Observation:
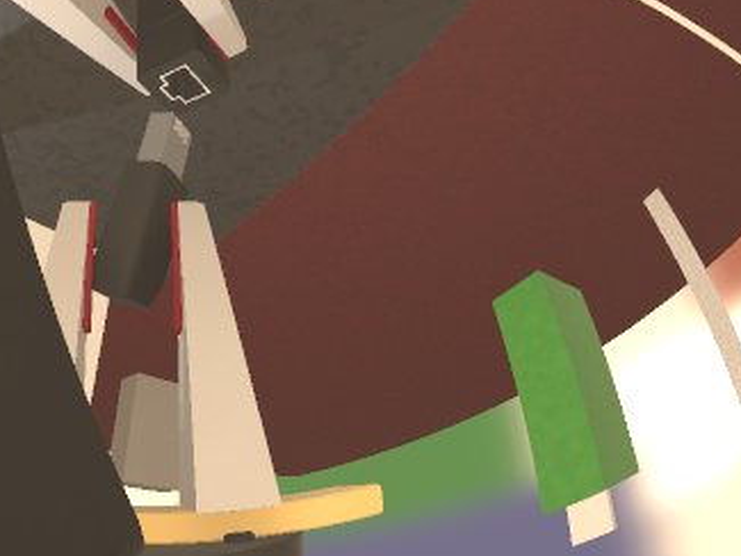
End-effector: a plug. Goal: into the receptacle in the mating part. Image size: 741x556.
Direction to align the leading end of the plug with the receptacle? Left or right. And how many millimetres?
4 mm right
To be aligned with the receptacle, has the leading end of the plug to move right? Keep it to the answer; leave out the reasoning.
Yes
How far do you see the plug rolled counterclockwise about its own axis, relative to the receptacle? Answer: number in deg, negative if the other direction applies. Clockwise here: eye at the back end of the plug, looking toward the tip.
-8
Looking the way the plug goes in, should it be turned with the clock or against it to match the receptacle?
Against it
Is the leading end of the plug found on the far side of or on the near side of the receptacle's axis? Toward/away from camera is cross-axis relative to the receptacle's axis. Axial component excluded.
Far side
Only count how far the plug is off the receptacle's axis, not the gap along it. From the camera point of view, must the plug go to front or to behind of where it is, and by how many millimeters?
To front, 2 mm
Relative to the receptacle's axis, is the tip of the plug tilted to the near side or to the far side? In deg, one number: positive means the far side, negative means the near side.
-9
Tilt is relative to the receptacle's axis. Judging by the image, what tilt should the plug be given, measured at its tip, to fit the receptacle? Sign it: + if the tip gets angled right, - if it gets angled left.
-17°
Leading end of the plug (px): (172, 123)
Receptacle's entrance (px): (185, 84)
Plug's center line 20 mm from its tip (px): (152, 194)
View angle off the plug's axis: 63°
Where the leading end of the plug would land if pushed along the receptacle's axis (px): (170, 91)
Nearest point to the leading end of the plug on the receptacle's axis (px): (188, 117)
